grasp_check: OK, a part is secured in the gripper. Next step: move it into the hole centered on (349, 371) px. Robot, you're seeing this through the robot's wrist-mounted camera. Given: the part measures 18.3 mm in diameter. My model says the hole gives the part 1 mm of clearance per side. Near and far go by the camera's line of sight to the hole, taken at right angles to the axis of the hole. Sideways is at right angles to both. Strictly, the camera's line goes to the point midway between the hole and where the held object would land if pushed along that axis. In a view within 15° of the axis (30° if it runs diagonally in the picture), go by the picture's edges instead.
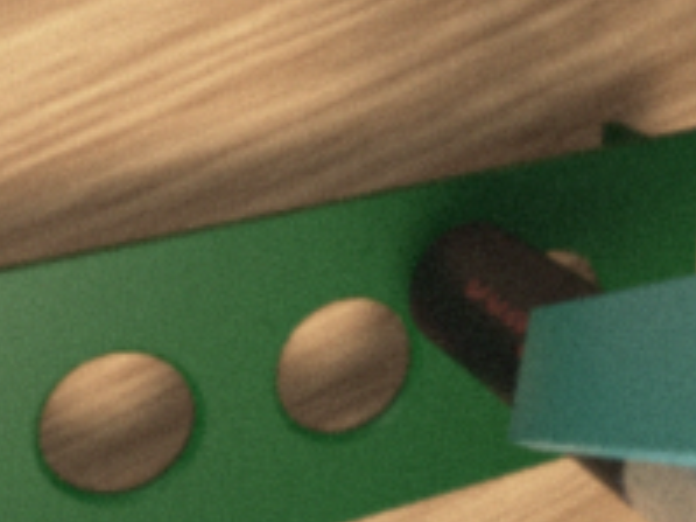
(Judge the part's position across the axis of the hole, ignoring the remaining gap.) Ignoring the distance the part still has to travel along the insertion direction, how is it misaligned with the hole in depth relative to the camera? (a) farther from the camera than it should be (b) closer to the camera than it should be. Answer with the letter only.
a

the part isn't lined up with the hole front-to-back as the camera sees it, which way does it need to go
forward, toward the camera
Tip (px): (467, 284)
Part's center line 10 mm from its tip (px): (504, 311)
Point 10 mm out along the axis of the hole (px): (380, 401)
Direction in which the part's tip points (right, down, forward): [-0.47, -0.43, 0.77]
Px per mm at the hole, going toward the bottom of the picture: 7.3
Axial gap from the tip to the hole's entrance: 3.8 mm
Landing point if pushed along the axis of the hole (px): (454, 274)
